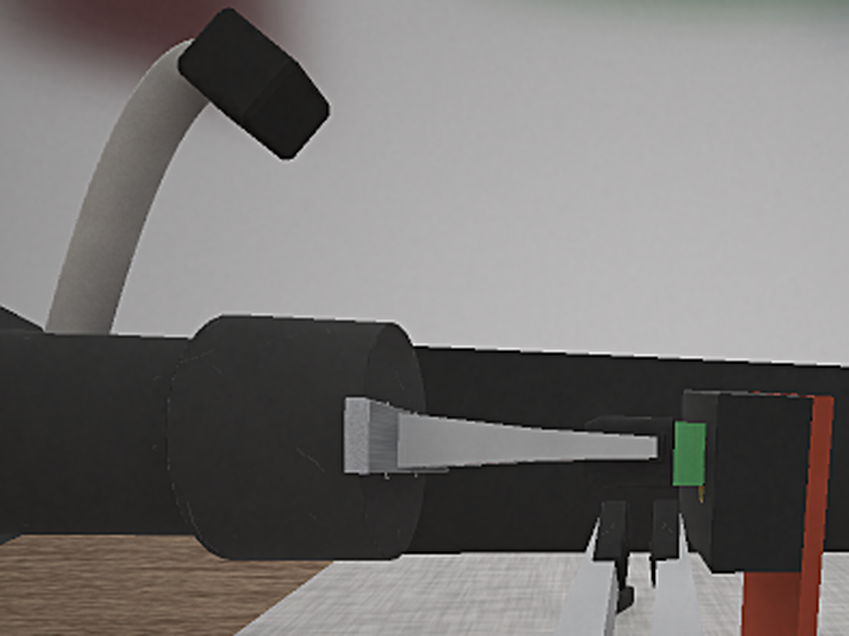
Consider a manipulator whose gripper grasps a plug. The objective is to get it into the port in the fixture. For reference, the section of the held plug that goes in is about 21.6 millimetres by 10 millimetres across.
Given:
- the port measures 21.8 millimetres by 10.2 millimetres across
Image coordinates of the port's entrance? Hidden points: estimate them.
(701, 470)

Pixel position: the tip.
(703, 455)

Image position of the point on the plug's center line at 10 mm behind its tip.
(675, 454)

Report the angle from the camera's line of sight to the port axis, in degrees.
79.6 degrees

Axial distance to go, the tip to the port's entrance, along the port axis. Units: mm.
0.6 mm

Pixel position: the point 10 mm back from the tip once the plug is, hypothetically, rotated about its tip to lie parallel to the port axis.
(675, 454)

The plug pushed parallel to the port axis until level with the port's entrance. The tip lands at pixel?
(704, 455)

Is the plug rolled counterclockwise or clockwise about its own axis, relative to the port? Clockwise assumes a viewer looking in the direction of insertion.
counterclockwise

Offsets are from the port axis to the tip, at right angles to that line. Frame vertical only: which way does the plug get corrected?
Toward the bottom

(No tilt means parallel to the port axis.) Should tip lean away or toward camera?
away

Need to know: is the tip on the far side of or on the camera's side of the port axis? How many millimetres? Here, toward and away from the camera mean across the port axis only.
Hard to tell from this view: probably between 9.0 mm to the camera's side and 9.0 mm to the far side. A closer look or another angle would help.
